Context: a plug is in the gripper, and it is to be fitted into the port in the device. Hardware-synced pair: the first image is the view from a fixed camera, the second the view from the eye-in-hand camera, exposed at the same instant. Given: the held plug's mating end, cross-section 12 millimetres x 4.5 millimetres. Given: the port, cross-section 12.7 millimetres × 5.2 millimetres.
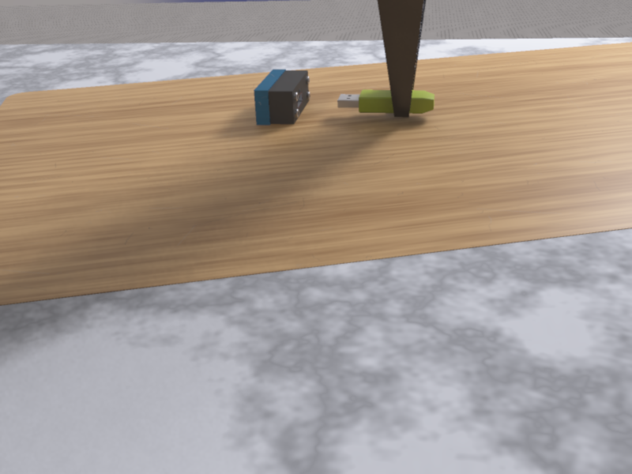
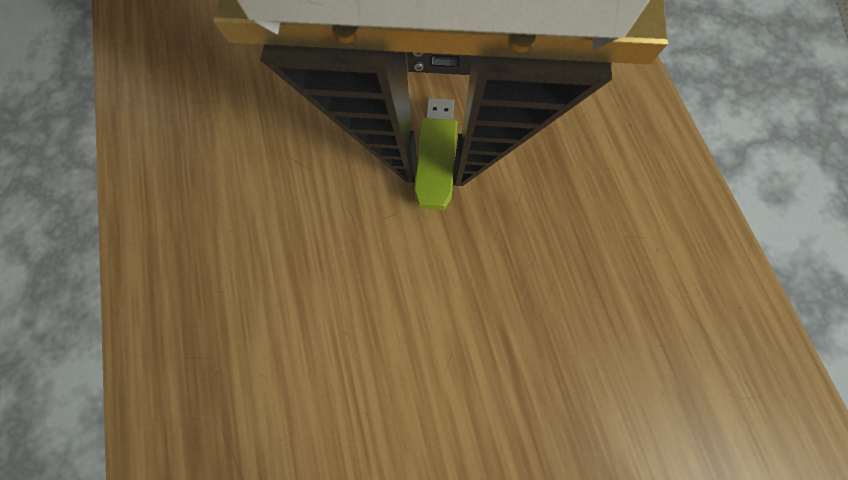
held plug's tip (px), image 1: [339, 100]
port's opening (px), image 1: [299, 100]
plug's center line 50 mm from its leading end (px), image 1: [429, 101]
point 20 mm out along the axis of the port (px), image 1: [334, 100]
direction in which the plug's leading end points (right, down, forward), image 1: [-0.98, -0.04, 0.17]
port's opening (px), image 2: [444, 61]
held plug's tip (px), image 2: [441, 101]
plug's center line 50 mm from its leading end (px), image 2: [432, 201]
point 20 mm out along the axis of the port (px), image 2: [441, 96]
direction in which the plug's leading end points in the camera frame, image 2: [0.09, -0.97, 0.23]
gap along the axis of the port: 0.0225 m
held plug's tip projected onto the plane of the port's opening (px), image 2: [445, 61]
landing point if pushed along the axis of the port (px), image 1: [299, 100]
